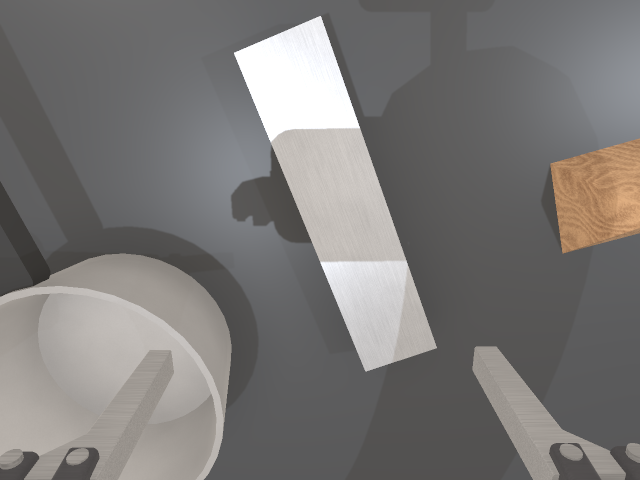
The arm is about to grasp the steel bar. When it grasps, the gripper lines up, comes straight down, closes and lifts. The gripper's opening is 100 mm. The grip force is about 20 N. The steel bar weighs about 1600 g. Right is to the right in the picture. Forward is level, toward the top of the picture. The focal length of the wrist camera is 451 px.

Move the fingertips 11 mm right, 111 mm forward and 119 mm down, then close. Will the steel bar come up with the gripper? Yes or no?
No

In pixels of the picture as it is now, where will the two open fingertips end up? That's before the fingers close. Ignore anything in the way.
(245, 39) and (442, 36)
